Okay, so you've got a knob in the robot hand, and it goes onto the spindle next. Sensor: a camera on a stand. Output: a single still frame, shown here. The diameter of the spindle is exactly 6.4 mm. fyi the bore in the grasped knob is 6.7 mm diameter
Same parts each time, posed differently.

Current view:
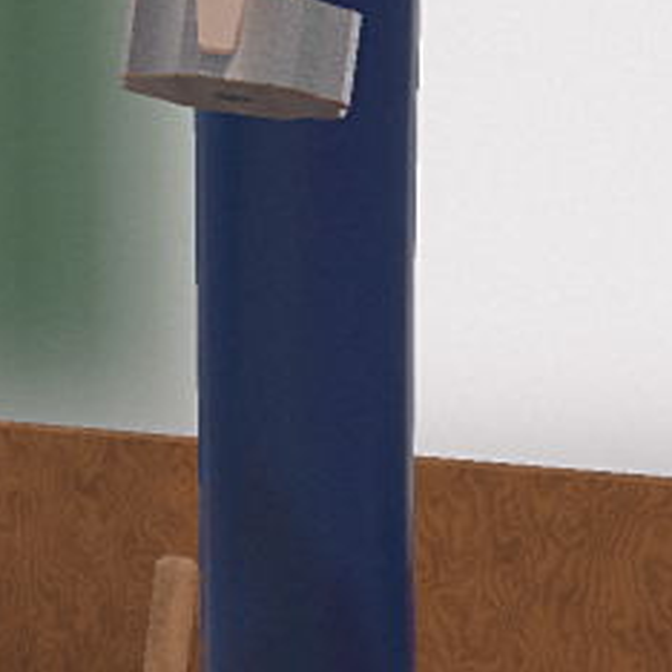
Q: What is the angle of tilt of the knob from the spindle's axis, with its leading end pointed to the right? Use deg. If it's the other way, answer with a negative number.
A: -1

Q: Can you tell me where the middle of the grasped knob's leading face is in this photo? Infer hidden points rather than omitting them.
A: (232, 98)

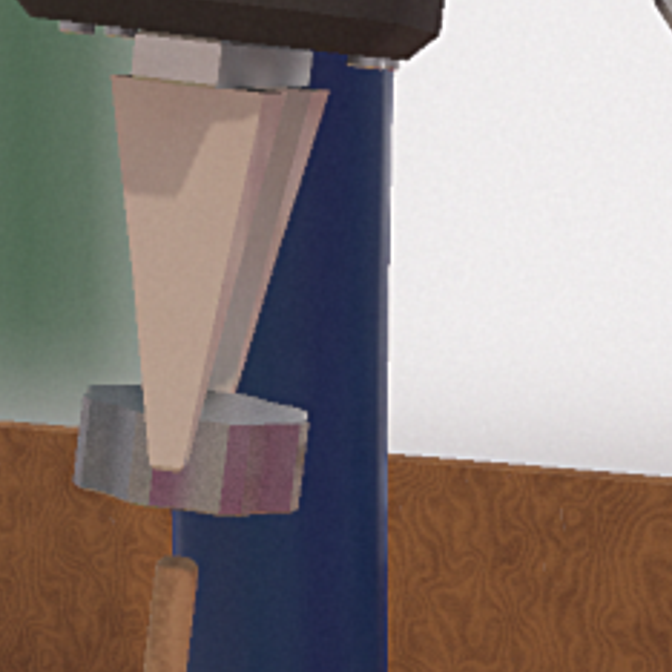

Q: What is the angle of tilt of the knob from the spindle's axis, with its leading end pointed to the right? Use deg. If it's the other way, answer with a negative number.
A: 0

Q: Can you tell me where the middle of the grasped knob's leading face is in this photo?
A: (186, 491)

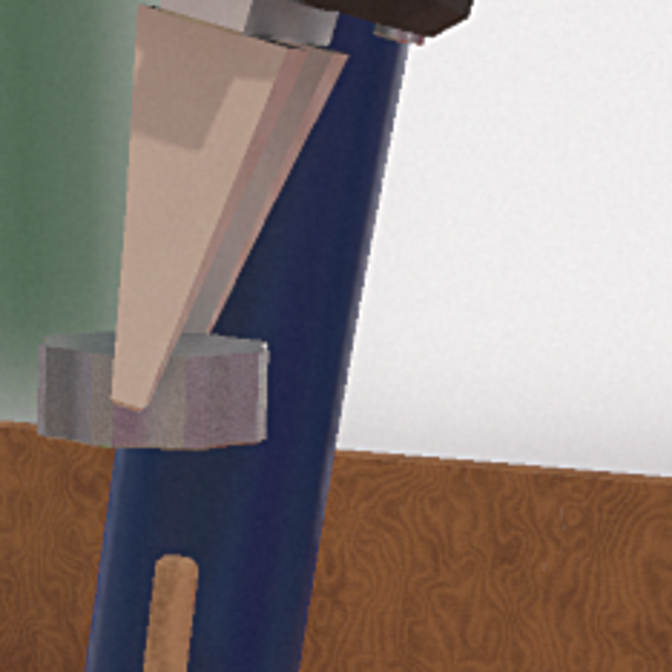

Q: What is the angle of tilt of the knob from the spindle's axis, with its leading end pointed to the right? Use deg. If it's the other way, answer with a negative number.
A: 5

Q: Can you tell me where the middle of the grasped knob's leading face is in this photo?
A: (152, 432)

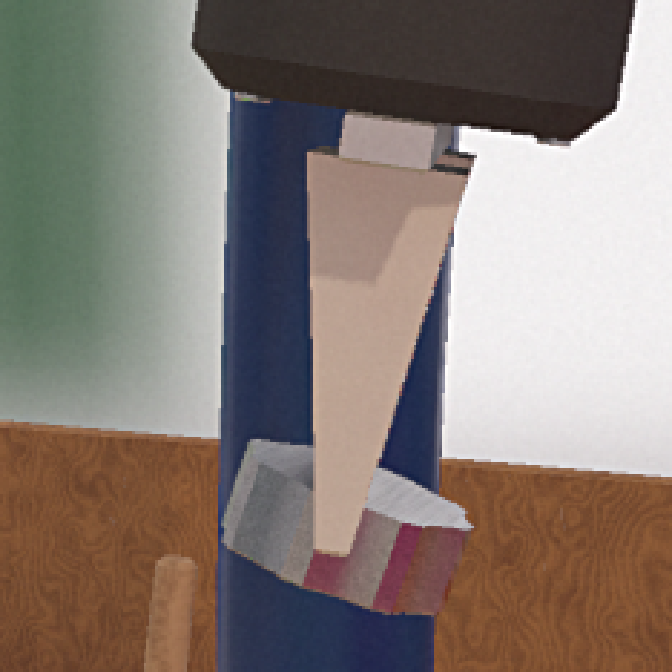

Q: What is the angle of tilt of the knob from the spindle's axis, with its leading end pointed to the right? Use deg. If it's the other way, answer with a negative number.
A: -12

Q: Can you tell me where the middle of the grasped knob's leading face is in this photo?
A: (330, 568)
